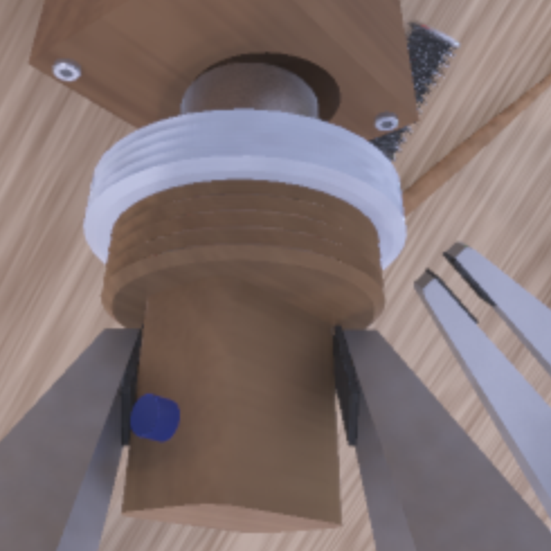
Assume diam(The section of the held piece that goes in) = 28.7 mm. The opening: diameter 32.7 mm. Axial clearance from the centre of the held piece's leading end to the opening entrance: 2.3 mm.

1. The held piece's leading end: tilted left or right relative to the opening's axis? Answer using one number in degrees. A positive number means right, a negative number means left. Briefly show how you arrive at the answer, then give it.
Leading end at (250, 105)
50 mm back along its center line: (242, 342)
If it were straight, that would be at (246, 346)
The difference has a component of 3.6 px left
At about 5.98 px/mm, that's 3.6 / 5.98 = 0.6 mm
Its back end leans asin(0.6 / 50) = 1° that way, so its leading end points right
Final answer: 1
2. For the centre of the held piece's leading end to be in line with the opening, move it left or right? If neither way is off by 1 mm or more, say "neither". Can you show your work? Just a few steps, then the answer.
Leading end at (250, 105), opening at (264, 101)
Gap along the axis ≈ 2.3 mm
Pushed straight in, it lands at (250, 96)
Its miss has a component of 14.6 px left
Scale that way ≈ 4.66 px/mm
Offset = 14.6 / 4.66 = 3.1 mm
Final answer: Right
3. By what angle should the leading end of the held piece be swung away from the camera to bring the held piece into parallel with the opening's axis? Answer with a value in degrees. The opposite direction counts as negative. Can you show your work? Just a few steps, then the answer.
If it were straight, the held piece would be seen about 54° from end-on
It's seen about 52° from end-on
Its back end leans 54 - 52 = 2° towards the camera, so its leading end points away from the camera
Final answer: -2
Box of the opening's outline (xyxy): [189, 52, 340, 141]
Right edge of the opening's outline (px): (340, 101)
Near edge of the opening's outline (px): (266, 52)
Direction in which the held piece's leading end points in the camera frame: [0.00, -0.79, 0.61]
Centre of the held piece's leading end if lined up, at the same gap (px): (264, 109)
